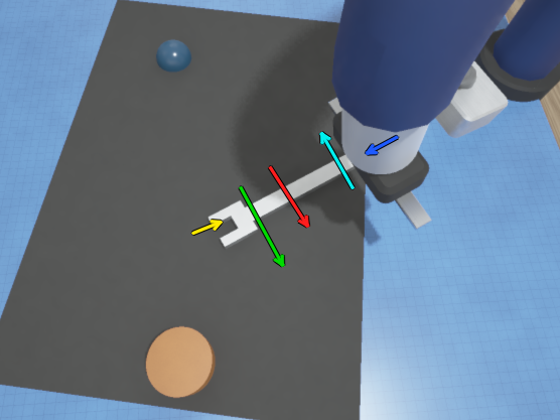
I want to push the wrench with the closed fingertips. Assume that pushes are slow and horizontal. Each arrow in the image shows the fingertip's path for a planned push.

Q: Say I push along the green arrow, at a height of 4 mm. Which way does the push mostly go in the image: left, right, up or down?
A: down

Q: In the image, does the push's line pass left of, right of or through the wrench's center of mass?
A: Left of it

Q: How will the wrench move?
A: It slides, and turns counterclockwise by about 40° (seen from above).
